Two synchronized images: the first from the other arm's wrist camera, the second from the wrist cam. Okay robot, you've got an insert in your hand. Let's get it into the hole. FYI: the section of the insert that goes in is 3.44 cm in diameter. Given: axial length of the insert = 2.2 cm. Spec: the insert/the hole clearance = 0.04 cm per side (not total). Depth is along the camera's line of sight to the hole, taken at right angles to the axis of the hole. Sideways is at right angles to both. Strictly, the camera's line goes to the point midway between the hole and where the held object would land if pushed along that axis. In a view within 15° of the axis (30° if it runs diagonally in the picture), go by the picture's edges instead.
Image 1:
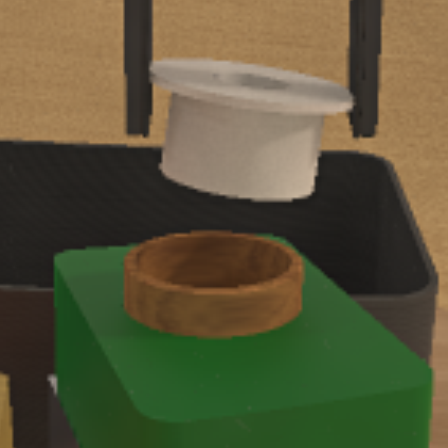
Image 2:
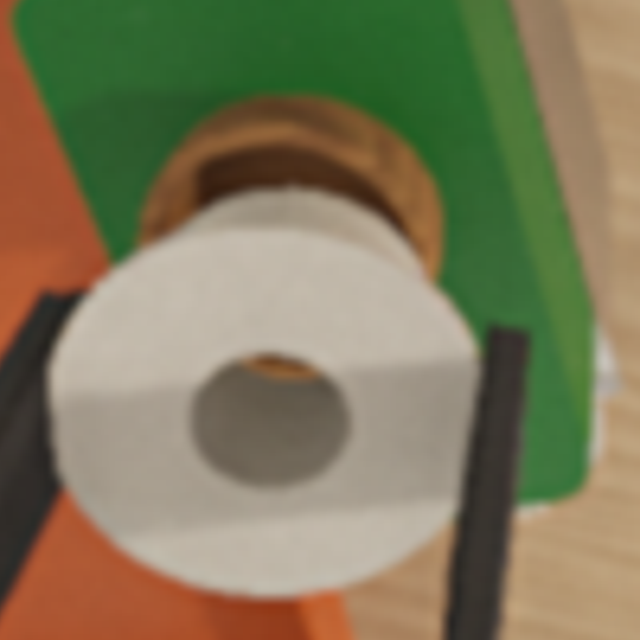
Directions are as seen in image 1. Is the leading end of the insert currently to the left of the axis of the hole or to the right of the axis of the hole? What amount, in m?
0.0051 m right
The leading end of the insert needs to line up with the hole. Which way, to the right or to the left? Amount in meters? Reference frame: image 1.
0.0051 m left
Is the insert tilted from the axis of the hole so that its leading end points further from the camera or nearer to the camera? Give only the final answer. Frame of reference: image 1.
Nearer
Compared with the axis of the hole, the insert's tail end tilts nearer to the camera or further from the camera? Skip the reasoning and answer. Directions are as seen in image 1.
Further
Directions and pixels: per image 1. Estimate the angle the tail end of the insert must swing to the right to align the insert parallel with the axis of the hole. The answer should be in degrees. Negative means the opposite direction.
-8
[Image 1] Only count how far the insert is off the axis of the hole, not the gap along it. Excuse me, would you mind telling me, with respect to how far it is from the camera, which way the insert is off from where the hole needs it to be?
Too far from the camera
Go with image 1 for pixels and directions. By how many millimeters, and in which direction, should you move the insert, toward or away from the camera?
3.1 mm toward the camera
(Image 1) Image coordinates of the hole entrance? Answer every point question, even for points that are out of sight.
(213, 260)
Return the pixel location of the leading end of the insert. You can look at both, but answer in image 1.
(237, 177)
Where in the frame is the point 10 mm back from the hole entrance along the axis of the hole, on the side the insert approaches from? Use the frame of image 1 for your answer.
(213, 218)
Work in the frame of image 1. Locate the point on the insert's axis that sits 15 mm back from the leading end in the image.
(246, 112)
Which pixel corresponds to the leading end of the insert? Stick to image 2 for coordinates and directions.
(290, 317)
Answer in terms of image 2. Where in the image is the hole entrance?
(285, 260)
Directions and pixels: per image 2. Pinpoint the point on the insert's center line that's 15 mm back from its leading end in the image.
(277, 385)
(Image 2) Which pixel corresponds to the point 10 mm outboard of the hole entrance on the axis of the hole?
(267, 299)
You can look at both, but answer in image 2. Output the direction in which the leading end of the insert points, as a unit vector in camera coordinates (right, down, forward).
[-0.09, -0.38, 0.92]
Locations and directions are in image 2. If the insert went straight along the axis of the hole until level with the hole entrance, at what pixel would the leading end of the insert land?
(322, 244)
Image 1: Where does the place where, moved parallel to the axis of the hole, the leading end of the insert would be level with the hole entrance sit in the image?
(235, 255)
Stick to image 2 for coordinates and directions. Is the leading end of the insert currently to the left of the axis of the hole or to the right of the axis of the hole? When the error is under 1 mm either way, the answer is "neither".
Right
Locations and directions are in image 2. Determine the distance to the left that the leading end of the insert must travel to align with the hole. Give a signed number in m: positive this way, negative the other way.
0.0036
